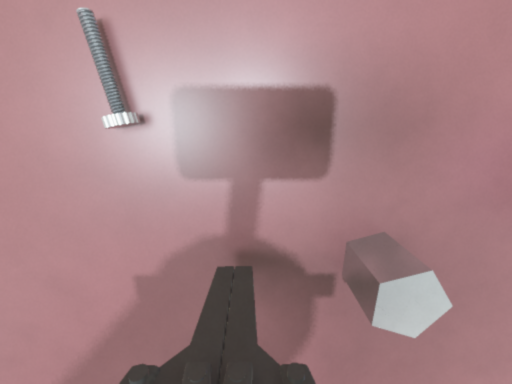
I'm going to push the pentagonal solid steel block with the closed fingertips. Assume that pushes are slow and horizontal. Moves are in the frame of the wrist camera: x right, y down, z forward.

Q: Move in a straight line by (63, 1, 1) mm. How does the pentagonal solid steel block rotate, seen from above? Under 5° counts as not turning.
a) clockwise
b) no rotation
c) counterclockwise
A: b

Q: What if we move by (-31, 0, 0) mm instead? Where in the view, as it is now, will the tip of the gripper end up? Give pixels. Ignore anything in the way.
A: (170, 277)
